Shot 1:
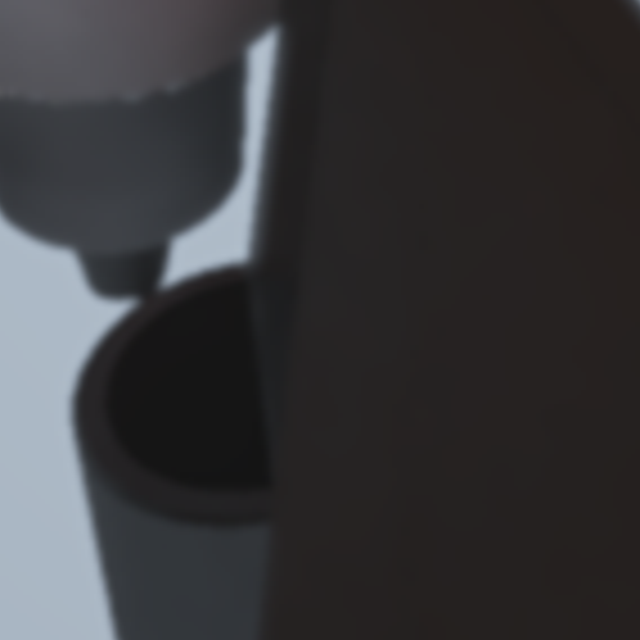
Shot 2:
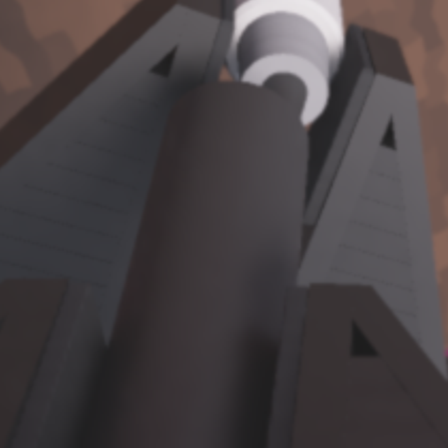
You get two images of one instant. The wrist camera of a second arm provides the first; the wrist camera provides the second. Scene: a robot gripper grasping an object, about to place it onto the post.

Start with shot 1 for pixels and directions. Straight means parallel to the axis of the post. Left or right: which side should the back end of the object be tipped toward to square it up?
Left
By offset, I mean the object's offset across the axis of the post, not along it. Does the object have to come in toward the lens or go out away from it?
out
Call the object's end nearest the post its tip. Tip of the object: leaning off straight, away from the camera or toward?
Away
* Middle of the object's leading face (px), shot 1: (253, 377)
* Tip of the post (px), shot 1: (126, 273)
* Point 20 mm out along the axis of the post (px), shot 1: (154, 609)
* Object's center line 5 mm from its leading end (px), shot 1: (266, 467)
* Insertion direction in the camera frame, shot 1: [0.06, -0.84, -0.55]
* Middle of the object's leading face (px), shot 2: (237, 140)
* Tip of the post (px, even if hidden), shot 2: (284, 121)
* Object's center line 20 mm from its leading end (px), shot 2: (215, 272)
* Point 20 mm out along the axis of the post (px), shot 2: (288, 244)
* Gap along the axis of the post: 4.7 mm
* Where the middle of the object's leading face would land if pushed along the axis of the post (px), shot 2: (238, 114)
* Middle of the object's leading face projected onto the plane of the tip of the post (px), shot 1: (249, 291)
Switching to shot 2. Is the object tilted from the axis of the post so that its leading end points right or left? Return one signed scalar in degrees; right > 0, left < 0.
5
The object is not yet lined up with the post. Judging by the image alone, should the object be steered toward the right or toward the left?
Toward the right
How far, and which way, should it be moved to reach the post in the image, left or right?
4.8 mm right
